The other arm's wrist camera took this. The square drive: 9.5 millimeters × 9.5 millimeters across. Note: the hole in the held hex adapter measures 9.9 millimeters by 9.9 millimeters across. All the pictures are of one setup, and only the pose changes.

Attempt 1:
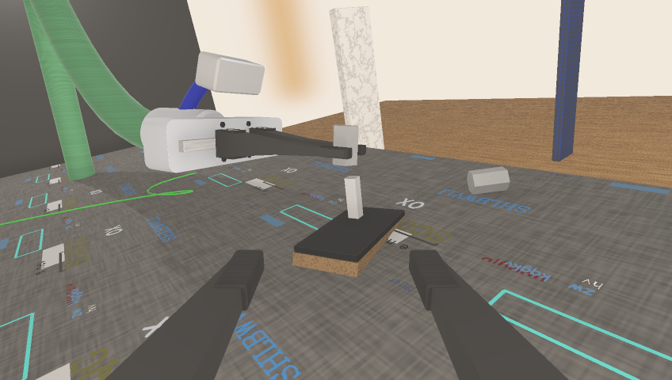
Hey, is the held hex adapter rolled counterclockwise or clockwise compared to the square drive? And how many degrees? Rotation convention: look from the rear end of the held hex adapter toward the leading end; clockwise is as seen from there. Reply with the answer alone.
4.0 degrees counterclockwise
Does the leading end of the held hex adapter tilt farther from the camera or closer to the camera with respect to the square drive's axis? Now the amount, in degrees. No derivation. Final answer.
2.6 degrees closer
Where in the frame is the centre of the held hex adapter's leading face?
(344, 163)
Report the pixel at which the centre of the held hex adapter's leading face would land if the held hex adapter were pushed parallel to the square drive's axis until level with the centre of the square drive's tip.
(345, 178)
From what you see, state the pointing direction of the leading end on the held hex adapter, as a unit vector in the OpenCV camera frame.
[-0.03, 0.97, 0.23]

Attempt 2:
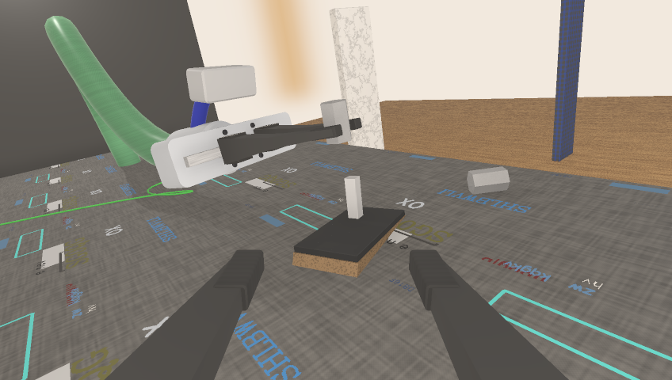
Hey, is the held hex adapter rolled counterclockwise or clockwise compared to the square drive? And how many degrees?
3.8 degrees clockwise
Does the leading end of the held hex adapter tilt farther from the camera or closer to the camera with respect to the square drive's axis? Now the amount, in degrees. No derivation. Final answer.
4.7 degrees farther
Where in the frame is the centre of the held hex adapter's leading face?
(339, 140)
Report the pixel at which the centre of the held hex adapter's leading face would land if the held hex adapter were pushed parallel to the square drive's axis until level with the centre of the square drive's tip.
(343, 178)
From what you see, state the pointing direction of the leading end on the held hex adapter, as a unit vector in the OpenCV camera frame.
[0.16, 0.93, 0.34]

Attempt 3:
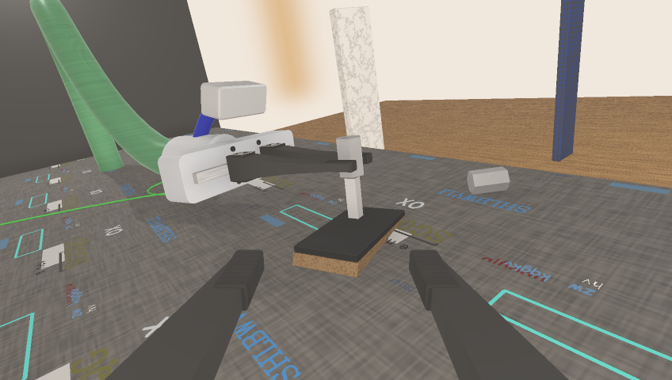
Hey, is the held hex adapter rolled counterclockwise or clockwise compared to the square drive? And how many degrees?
0.0 degrees
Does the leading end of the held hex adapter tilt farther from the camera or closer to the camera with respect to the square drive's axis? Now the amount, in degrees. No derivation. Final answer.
0.0 degrees
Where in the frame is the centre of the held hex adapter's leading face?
(351, 174)
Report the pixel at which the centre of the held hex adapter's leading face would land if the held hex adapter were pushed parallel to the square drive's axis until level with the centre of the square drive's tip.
(351, 177)
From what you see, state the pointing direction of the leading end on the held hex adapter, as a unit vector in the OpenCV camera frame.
[0.11, 0.96, 0.27]

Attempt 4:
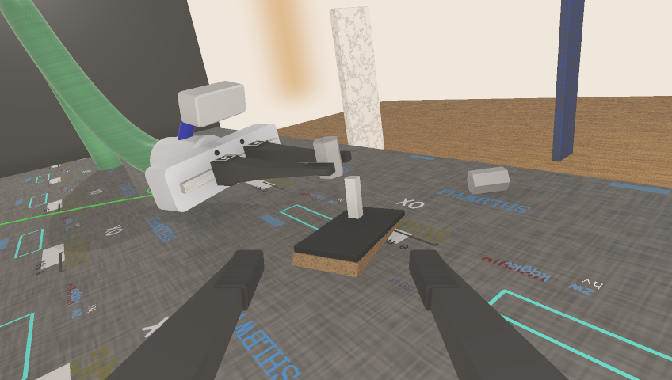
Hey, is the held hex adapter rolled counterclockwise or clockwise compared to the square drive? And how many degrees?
3.6 degrees clockwise
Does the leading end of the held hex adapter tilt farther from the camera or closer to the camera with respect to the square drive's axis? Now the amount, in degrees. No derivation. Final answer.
6.8 degrees farther
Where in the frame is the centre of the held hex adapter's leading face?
(331, 174)
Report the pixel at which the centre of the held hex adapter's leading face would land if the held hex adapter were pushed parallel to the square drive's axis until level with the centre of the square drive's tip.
(332, 176)
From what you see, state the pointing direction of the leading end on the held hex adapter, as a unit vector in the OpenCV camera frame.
[0.17, 0.91, 0.38]

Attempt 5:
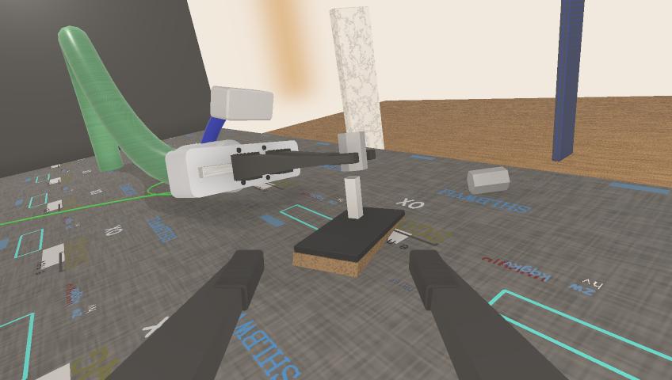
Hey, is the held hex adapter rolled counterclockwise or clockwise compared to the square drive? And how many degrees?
24.4 degrees clockwise
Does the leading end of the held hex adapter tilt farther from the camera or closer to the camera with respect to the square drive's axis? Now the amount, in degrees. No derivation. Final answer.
7.8 degrees closer
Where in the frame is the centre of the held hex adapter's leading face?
(354, 170)
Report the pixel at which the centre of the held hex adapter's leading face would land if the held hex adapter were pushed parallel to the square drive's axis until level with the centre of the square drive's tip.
(355, 175)
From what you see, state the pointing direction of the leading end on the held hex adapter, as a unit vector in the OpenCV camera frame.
[0.10, 0.99, 0.14]

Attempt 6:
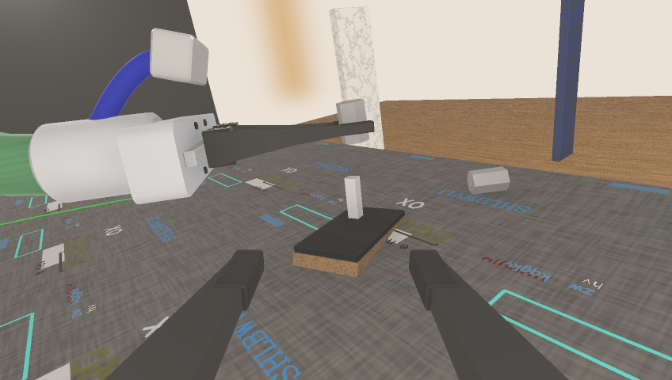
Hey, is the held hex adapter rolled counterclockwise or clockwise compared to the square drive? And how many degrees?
14.3 degrees counterclockwise
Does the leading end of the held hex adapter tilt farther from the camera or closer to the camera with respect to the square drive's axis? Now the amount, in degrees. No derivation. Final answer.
4.3 degrees farther
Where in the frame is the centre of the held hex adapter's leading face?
(355, 140)
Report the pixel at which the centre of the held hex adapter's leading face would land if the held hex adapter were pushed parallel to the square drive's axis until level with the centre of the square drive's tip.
(359, 177)
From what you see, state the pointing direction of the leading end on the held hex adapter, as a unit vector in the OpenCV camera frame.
[0.17, 0.93, 0.34]

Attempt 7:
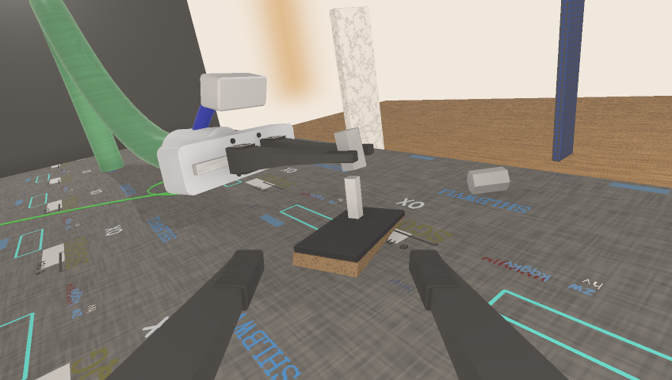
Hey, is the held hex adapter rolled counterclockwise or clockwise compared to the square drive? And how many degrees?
4.8 degrees clockwise
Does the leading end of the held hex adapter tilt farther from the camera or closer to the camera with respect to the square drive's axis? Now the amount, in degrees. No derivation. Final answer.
3.0 degrees closer
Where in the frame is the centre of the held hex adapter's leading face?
(354, 167)
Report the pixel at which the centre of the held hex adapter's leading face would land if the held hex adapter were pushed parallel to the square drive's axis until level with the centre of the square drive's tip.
(355, 177)
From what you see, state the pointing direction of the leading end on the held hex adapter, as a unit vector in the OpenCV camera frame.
[0.23, 0.95, 0.21]

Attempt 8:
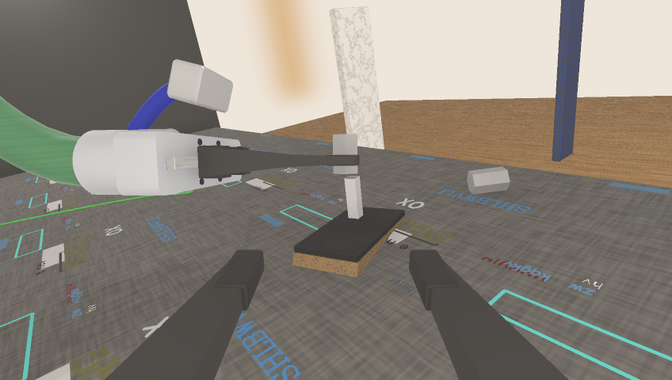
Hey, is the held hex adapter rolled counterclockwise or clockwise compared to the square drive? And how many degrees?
1.4 degrees clockwise
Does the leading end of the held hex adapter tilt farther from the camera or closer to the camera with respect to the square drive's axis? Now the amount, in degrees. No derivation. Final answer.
10.0 degrees closer
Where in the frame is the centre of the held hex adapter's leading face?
(345, 173)
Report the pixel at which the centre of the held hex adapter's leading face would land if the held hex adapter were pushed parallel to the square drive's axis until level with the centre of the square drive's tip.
(346, 179)
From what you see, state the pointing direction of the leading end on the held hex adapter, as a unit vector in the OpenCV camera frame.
[0.01, 0.99, 0.10]
